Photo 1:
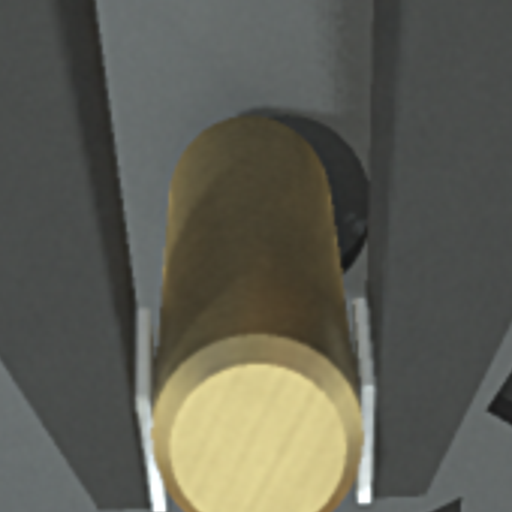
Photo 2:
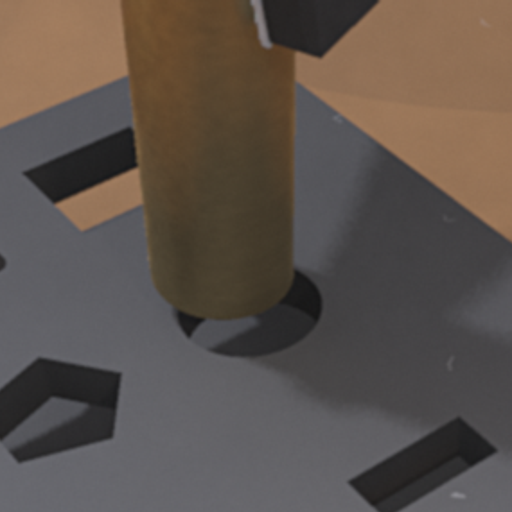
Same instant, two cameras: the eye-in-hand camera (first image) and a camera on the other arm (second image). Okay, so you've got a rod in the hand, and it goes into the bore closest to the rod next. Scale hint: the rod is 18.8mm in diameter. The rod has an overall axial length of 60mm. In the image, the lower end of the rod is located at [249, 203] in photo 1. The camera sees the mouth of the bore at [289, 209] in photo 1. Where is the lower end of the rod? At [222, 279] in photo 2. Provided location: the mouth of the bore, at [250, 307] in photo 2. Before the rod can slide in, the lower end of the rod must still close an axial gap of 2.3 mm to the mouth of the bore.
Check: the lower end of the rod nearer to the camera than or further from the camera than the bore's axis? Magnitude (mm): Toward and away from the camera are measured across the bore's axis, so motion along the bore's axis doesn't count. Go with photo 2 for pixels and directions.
3.6 mm further
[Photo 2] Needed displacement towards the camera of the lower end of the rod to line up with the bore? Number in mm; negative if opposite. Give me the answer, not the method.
+3.6
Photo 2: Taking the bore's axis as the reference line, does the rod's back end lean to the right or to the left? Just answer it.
Right
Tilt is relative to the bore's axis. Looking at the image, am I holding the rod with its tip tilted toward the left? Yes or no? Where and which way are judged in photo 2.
Yes
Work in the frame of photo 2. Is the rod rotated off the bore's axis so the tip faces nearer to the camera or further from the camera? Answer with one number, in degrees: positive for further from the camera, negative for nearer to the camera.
+4
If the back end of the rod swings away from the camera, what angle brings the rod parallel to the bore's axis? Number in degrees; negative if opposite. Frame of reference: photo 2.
+4
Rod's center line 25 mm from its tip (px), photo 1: [252, 290]
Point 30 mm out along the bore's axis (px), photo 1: [265, 315]
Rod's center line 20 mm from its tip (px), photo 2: [216, 151]
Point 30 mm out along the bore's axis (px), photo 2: [217, 100]
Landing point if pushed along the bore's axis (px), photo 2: [225, 293]
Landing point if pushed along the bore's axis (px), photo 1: [251, 196]
